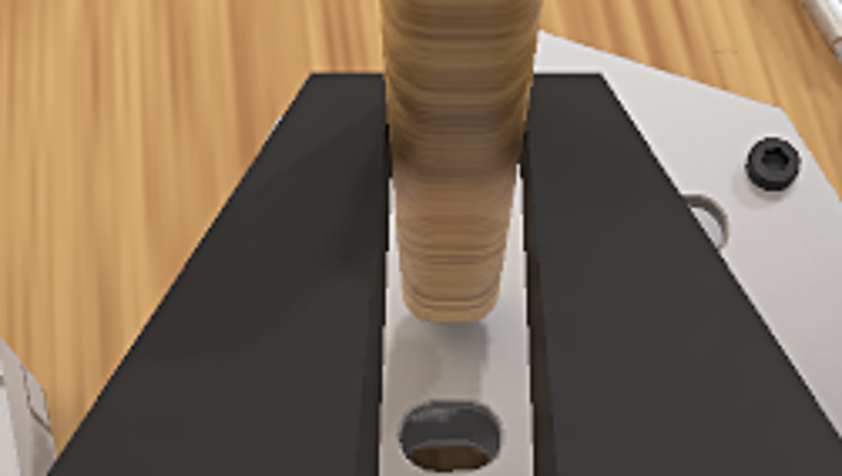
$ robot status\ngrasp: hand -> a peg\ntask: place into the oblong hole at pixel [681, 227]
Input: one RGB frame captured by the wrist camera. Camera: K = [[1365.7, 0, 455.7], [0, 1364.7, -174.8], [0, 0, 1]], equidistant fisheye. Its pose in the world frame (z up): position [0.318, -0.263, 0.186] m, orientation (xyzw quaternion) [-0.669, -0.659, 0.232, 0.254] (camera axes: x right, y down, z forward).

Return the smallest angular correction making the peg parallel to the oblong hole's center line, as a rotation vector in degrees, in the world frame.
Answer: [-1, -5, 0]
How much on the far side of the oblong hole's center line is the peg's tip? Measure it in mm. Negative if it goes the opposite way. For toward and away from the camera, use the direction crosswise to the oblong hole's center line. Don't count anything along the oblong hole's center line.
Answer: -16.9
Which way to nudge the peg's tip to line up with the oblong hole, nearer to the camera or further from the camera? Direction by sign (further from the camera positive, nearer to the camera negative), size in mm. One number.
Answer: +16.9
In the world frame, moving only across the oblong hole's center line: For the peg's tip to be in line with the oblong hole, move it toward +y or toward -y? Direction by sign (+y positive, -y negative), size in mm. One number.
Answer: +27.9
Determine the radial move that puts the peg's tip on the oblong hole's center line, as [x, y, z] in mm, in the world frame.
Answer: [-9.2, 27.9, 0.0]
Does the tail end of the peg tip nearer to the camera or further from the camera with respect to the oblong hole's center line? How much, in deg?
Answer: 5° nearer
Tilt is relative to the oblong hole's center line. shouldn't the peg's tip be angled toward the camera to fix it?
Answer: yes
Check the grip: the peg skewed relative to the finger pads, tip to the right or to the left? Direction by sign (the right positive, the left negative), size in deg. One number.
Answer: -1
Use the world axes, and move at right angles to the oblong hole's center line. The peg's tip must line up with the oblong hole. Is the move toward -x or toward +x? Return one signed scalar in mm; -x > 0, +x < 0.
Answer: +9.2
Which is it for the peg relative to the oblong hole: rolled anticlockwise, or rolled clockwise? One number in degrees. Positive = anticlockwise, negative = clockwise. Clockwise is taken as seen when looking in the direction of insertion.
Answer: -1
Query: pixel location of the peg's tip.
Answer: (450, 290)
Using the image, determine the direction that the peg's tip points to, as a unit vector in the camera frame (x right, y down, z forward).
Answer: [-0.01, 0.58, 0.81]
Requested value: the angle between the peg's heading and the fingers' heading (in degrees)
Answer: 61
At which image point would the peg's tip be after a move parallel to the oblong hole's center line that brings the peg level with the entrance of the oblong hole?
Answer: (449, 305)
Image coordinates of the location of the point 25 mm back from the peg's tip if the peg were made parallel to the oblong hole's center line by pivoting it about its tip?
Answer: (455, 199)
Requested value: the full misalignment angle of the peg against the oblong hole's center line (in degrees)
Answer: 5
